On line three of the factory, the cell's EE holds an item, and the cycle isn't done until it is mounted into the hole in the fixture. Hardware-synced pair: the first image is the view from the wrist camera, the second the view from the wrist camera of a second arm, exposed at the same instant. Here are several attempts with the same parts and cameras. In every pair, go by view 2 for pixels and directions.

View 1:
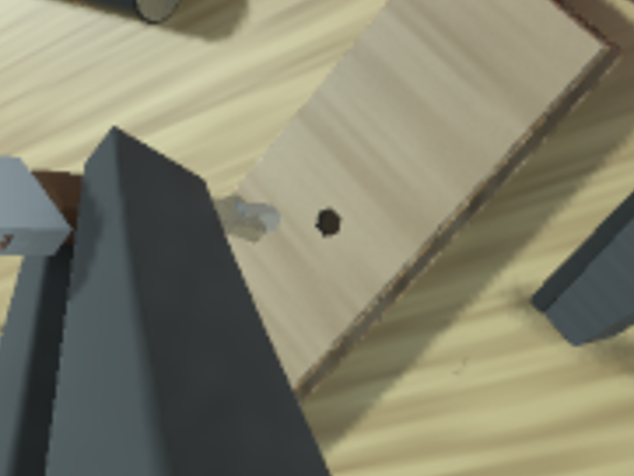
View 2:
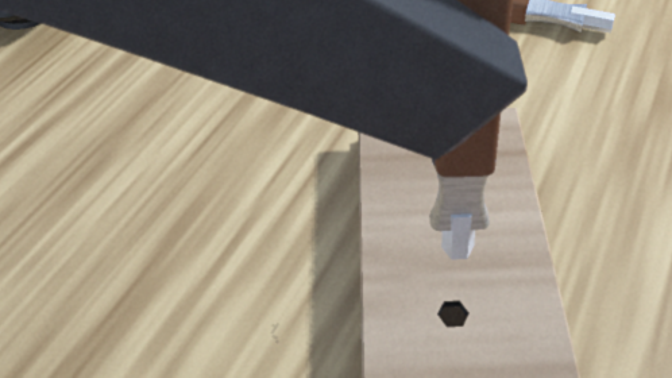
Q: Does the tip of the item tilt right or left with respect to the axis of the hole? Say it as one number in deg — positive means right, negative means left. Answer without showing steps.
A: 0
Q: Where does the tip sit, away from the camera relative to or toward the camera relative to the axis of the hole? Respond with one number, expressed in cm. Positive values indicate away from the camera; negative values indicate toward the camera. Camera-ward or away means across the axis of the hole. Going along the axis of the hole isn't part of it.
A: 0.00
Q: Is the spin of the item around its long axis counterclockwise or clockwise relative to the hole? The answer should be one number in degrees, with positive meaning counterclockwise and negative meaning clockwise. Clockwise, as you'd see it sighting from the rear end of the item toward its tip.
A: 0
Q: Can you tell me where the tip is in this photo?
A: (457, 247)
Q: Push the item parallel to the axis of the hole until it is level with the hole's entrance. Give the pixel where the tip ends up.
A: (453, 313)
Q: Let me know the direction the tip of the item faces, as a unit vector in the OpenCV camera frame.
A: [0.03, 0.79, 0.61]

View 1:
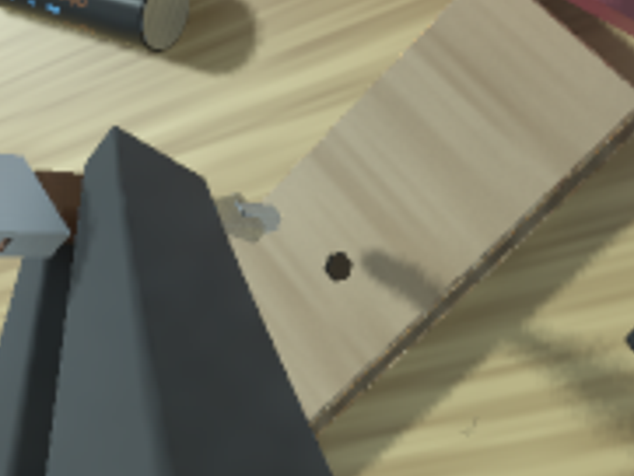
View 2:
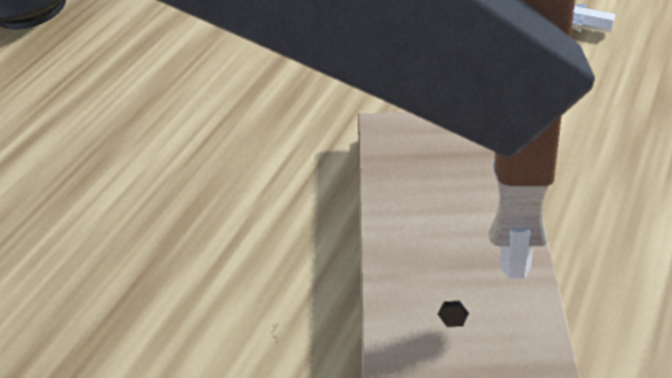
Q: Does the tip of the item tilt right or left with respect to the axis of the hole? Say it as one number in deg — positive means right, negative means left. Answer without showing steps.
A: +2
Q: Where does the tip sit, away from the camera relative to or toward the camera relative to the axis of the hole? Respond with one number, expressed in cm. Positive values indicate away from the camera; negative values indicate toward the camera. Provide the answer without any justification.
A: +0.22
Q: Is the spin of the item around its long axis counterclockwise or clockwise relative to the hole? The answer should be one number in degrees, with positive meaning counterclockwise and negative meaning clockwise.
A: -4
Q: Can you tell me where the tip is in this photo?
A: (514, 267)
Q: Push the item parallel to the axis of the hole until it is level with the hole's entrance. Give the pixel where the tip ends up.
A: (508, 309)
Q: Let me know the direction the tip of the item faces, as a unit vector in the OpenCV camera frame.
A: [0.03, 0.86, 0.51]
